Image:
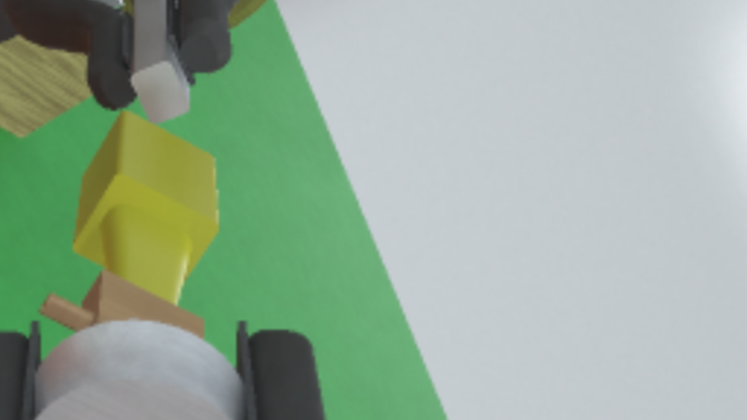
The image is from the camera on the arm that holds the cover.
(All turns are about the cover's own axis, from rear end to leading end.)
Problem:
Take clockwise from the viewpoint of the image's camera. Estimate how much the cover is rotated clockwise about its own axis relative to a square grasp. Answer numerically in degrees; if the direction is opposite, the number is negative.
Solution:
29.6

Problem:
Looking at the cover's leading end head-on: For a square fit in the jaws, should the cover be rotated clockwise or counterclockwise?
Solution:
Clockwise

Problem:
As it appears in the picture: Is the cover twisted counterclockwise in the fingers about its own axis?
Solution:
No
